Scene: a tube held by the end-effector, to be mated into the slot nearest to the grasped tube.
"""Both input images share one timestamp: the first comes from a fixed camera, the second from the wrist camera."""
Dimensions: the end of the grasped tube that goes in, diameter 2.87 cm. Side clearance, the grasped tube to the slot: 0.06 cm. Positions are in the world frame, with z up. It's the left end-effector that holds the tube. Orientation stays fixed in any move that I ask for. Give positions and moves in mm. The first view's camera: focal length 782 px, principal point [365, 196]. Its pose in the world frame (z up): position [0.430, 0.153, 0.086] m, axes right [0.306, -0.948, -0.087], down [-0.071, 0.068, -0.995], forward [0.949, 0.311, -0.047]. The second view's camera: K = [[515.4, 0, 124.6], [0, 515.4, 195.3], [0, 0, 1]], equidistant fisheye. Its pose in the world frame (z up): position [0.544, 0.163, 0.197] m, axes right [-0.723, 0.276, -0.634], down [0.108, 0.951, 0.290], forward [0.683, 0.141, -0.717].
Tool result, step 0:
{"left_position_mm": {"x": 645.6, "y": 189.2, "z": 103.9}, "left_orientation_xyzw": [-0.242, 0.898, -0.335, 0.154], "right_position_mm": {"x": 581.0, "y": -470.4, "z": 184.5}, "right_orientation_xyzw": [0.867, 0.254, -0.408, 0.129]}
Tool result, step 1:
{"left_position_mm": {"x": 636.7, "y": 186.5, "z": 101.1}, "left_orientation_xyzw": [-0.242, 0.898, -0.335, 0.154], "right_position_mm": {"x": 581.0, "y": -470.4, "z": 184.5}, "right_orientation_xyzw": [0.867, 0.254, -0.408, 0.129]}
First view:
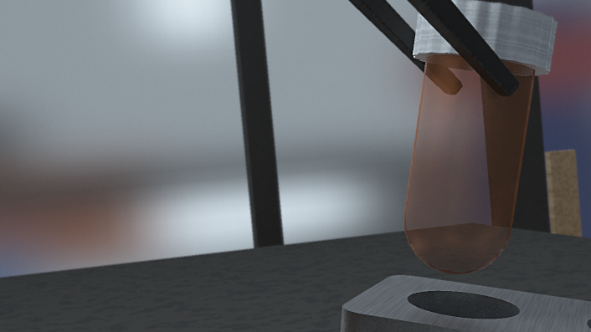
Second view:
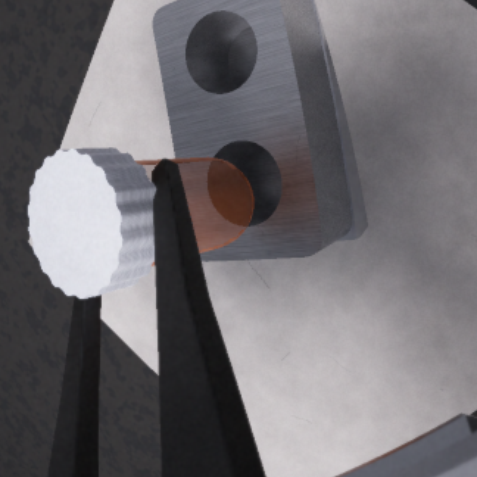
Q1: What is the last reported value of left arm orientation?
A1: [-0.242, 0.898, -0.335, 0.154]

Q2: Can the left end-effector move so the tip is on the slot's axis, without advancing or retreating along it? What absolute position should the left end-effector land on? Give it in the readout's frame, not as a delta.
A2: {"x": 636.5, "y": 182.2, "z": 100.3}
